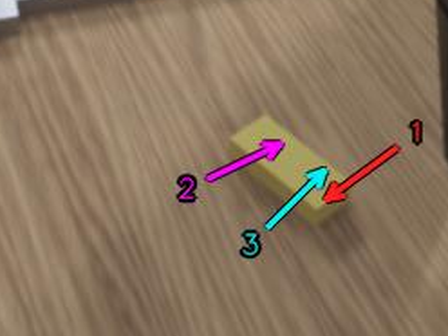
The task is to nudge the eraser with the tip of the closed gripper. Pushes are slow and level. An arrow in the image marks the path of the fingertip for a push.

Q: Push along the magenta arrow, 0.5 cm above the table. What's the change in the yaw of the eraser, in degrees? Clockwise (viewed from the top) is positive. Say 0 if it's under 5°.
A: 40
